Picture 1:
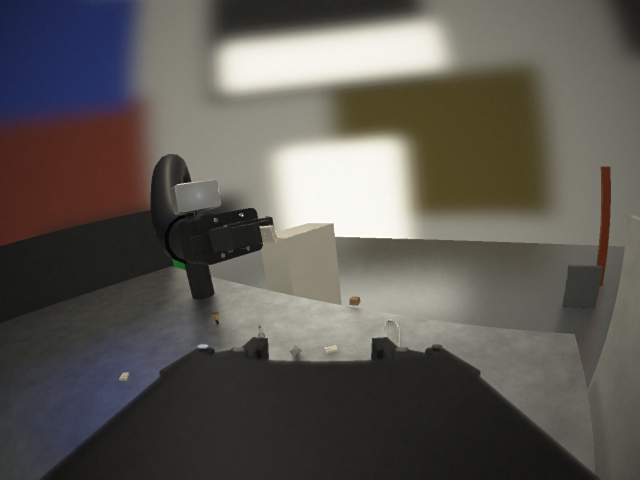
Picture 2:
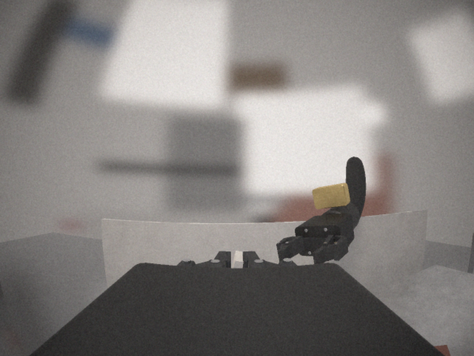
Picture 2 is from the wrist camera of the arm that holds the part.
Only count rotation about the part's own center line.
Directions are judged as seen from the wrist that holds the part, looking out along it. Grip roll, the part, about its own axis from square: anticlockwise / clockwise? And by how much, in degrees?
12° clockwise
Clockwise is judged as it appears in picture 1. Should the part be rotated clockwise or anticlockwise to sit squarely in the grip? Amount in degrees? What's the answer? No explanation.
12° clockwise
